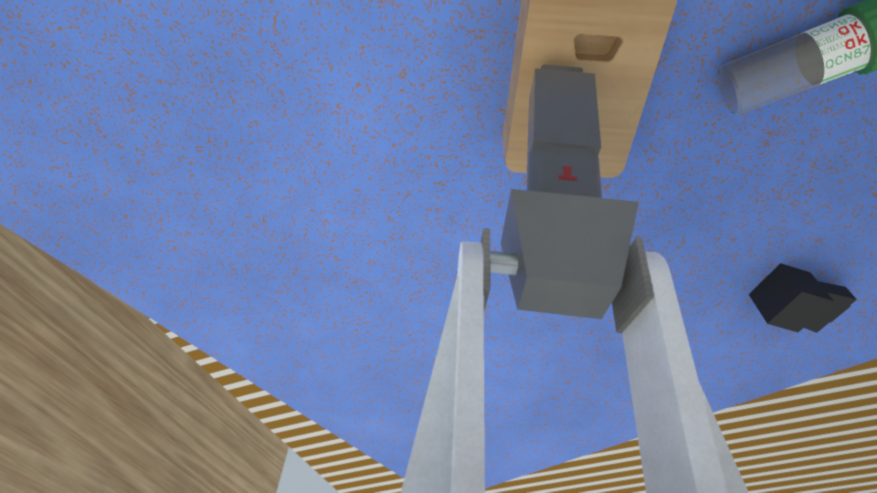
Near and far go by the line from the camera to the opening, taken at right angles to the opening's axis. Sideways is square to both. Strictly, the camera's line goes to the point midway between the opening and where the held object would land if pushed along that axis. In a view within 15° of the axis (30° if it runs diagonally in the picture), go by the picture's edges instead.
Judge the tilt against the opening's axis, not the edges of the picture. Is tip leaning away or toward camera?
toward

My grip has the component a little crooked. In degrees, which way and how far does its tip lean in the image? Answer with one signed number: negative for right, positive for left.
-14°

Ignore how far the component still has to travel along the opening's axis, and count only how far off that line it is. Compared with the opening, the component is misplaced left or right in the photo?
Left

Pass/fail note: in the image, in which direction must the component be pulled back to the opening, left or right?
Right
